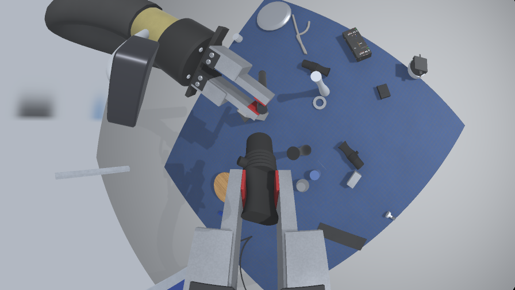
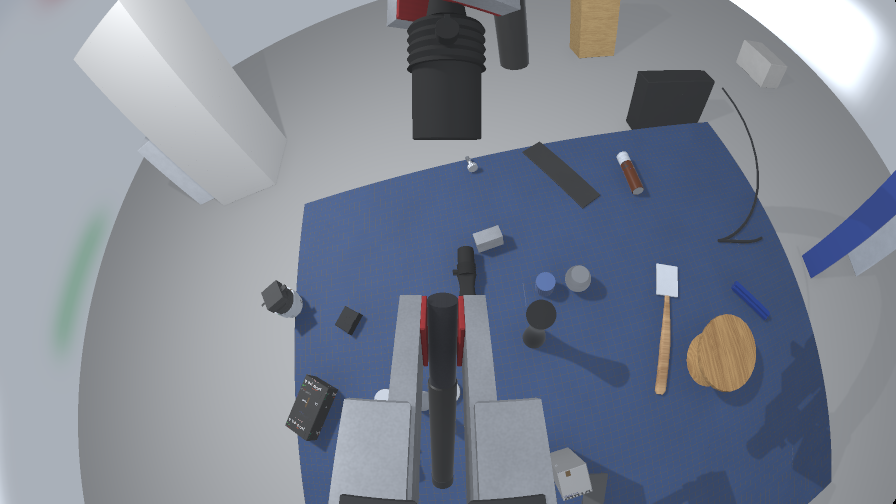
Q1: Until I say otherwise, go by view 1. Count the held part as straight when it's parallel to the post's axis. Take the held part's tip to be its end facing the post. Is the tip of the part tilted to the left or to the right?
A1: The tip is tilted to the left.
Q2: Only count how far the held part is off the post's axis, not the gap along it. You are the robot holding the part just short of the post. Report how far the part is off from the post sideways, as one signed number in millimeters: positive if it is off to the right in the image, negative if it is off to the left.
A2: -2.3 mm
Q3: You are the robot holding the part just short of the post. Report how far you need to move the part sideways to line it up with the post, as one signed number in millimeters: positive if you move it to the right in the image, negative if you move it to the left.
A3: +2.3 mm
